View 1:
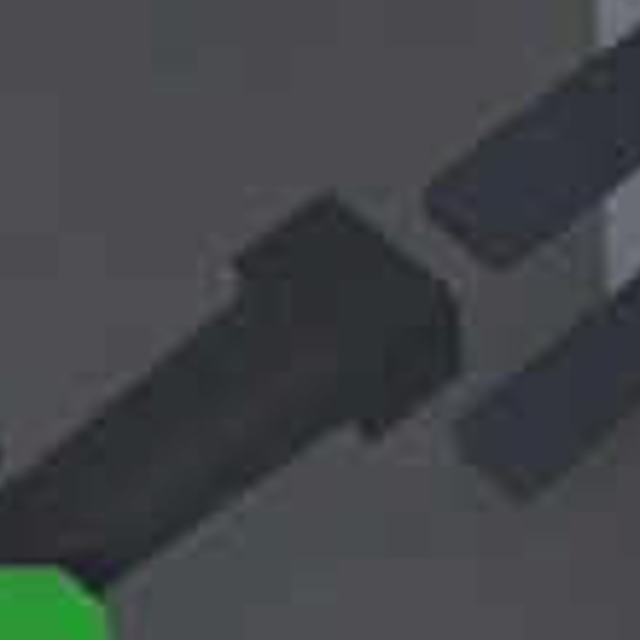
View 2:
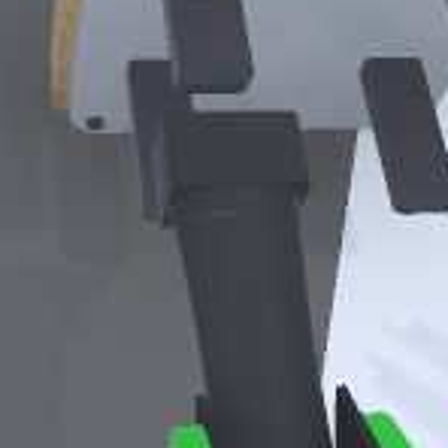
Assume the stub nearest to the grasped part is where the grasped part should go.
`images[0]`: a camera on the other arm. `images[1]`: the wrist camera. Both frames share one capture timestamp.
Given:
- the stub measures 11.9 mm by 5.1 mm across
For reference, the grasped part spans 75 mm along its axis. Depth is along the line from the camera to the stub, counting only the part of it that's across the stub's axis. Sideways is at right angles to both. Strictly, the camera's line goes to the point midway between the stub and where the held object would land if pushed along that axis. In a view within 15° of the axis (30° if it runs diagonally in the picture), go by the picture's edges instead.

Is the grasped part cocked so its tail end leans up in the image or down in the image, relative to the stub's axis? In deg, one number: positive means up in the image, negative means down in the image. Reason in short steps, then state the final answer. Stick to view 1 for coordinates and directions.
Leading end at [396, 279]
30 mm back along its center line: [162, 455]
If it were straight, that would be at [162, 456]
The difference has a component of 0.2 px up in the image
At about 10.38 px/mm, that's 0.2 / 10.38 = 0.0 mm
Its tail end leans asin(0.0 / 30) = 0° that way
=> 0

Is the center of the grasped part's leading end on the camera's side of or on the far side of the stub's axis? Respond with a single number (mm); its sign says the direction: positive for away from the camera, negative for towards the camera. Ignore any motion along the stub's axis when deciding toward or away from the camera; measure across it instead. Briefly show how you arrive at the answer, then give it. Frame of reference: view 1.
View 1: leading end at [396, 279], stub at [455, 234]
View 2: leading end at [222, 133], stub at [215, 88]
Let g be the gap along the axis, d the offset away from view 1's camera, and s the offset downward in view 1
s ≈ 0.0 mm
In view 1 it looks 7.6 mm out along the axis: 0.92 g + 0.39 d = 7.6
In view 2 it looks 0.1 mm across the axis (right is positive): -0.75 d + 0.66 s = 0.1
Solving: g = 8.3 mm, d = -0.1 mm
=> -0.1
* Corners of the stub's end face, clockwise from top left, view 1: [424, 202], [485, 251], [486, 266], [426, 218]
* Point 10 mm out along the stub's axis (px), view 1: [383, 289]
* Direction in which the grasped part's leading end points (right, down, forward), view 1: [0.70, -0.52, 0.49]
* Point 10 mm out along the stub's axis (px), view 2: [223, 143]
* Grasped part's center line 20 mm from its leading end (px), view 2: [242, 253]
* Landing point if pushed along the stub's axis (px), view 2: [215, 88]
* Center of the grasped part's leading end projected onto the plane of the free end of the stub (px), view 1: [456, 235]
